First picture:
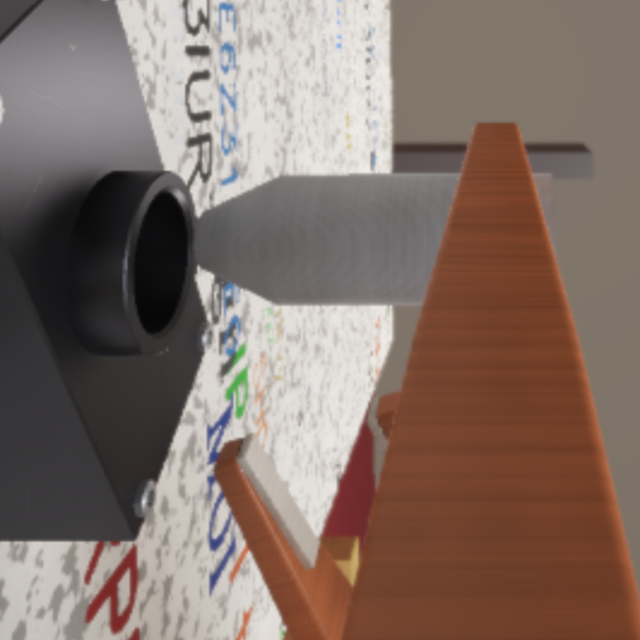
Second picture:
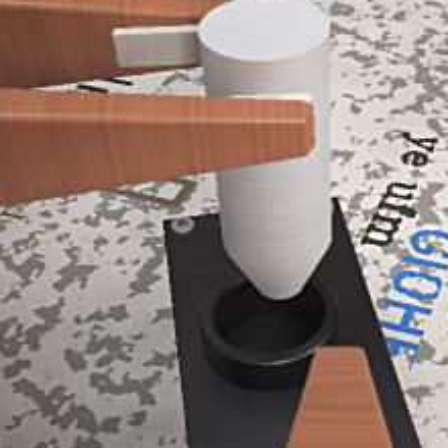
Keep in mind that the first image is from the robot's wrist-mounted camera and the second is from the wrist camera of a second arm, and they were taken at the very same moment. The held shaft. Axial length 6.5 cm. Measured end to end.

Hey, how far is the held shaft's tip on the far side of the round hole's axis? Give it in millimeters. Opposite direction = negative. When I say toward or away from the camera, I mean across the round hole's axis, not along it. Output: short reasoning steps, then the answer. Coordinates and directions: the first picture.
The first picture: tip at (204, 239), round hole at (166, 261)
The second picture: tip at (280, 283), round hole at (268, 311)
Let g be the gap along the axis, d the offset away from the first picture's camera, and s the offset downward in the first picture
s ≈ -4.0 mm
In the first picture it looks 6.4 mm out along the axis: 0.93 g + 0.37 d = 6.4
In the second picture it looks 3.3 mm across the axis (right is positive): 0.78 d - 0.63 s = 3.3
Solving: g = 6.5 mm, d = 1.0 mm
So: 1.0
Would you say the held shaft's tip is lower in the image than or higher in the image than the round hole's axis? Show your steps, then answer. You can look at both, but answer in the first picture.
Tip at (204, 239), round hole at (166, 261)
Gap along the axis ≈ 6.5 mm
Pushed straight in, it lands at (170, 239)
Its miss has a component of 22.1 px up in the image
Scale that way ≈ 5.48 px/mm
Offset = 22.1 / 5.48 = 4.0 mm
So: Higher
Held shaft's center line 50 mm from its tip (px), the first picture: (470, 238)
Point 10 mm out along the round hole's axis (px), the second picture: (266, 280)
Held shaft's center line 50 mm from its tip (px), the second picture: (268, 99)
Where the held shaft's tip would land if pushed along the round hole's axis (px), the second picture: (281, 302)
